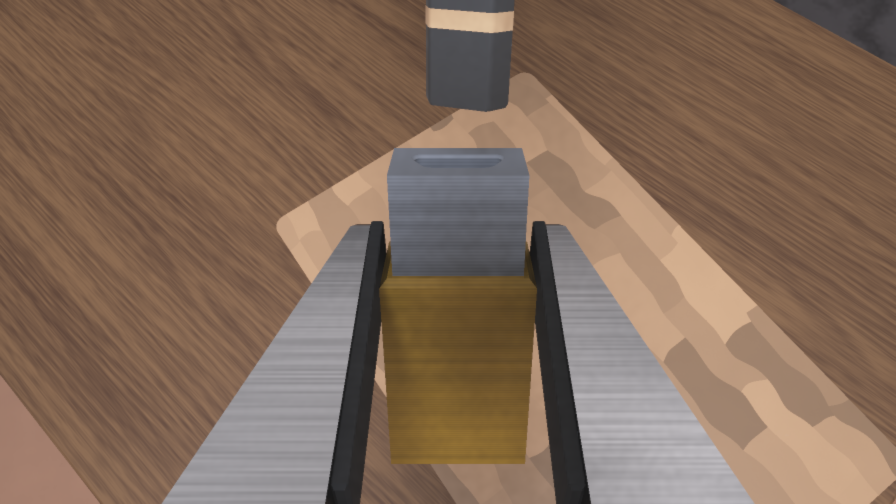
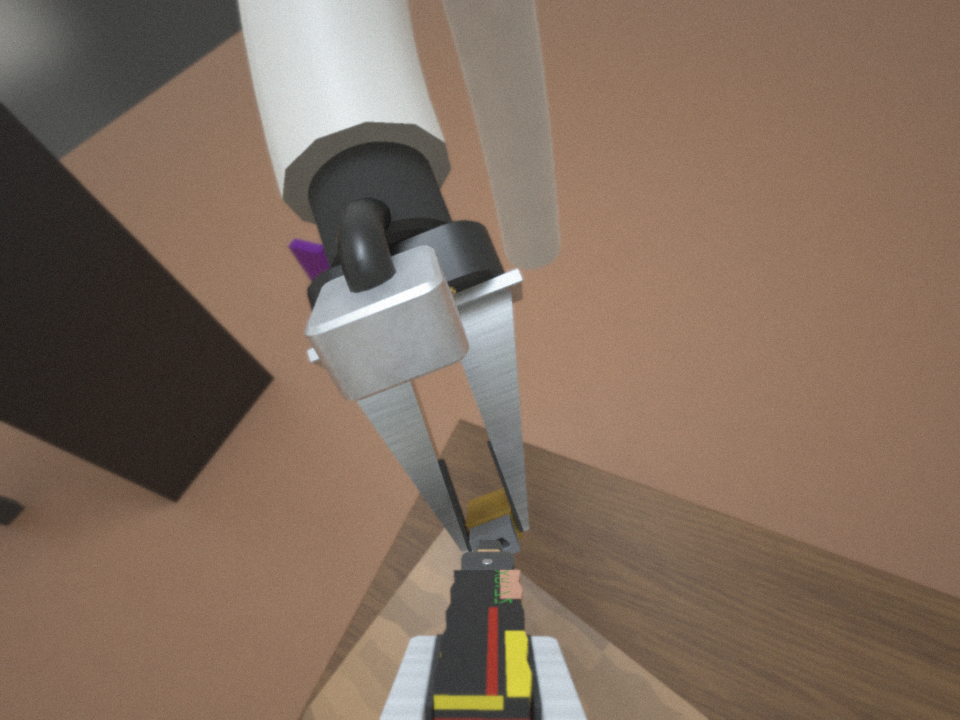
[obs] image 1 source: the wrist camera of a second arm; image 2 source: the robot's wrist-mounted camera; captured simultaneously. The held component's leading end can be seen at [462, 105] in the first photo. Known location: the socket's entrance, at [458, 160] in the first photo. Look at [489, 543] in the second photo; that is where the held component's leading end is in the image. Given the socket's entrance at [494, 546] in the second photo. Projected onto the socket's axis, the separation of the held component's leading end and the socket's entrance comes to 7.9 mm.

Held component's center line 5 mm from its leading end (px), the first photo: [463, 56]
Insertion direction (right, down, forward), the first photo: [0.00, 0.88, 0.47]
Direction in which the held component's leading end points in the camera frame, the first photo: [-0.02, 0.88, 0.48]
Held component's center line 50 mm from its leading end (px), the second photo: [485, 631]
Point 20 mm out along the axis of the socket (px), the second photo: [496, 573]
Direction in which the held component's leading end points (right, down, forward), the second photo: [0.03, -0.02, 1.00]
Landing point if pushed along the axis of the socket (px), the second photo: [488, 534]
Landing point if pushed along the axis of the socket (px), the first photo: [462, 175]
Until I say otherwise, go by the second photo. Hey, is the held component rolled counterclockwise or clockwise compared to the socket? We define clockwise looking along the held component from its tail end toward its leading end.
Clockwise
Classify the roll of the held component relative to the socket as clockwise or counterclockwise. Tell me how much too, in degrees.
Clockwise, 20 deg
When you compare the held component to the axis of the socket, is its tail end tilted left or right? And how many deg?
Left, 1 deg
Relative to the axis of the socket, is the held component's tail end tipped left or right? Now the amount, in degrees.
Left, 1 deg
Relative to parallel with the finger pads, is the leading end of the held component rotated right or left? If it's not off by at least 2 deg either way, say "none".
none
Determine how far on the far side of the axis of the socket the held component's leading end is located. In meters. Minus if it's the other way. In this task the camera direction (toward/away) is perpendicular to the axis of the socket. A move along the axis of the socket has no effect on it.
-0.004
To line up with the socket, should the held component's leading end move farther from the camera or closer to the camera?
Farther
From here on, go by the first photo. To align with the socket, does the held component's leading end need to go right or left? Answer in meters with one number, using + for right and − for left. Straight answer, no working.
0.000
